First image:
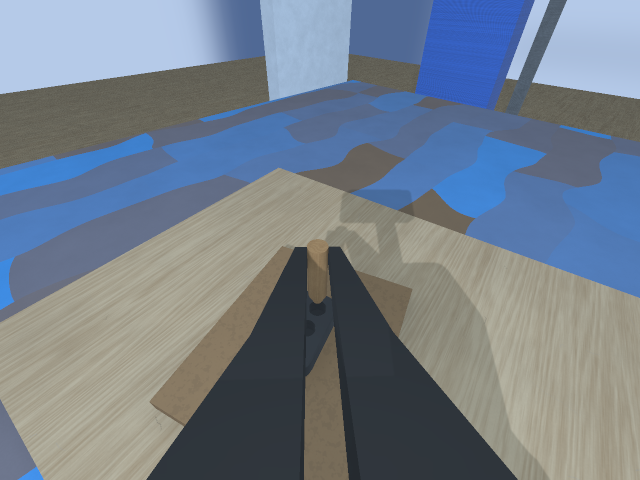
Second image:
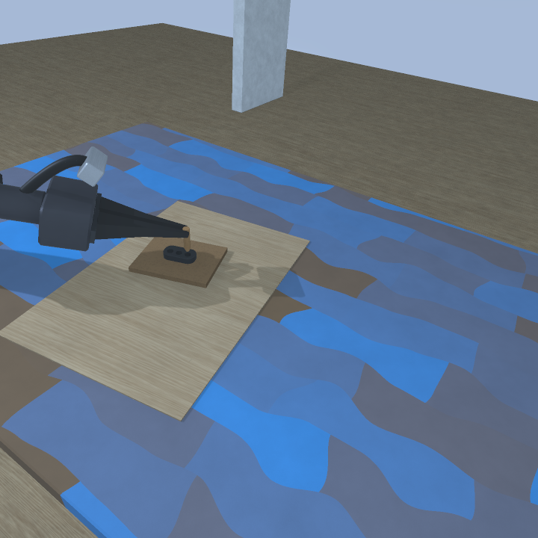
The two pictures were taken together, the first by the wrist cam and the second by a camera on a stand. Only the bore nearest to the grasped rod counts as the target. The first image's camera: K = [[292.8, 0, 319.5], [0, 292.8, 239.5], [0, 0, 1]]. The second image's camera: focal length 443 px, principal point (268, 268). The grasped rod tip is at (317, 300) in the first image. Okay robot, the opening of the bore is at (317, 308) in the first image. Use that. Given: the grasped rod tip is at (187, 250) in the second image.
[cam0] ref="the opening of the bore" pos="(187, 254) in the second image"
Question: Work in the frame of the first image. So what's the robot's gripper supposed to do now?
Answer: It's lined up and straight, so slide it straight in.
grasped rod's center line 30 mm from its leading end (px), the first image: (317, 260)
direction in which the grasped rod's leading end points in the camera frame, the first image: [-0.01, 0.76, 0.65]
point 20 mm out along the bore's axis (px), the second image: (187, 243)
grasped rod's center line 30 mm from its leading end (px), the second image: (186, 233)
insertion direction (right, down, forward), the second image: [-0.07, 0.79, 0.60]
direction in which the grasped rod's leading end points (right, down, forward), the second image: [-0.06, 0.79, 0.61]
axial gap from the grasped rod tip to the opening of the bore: 7.1 mm
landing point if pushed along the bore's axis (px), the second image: (187, 254)
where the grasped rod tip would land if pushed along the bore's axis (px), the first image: (317, 308)
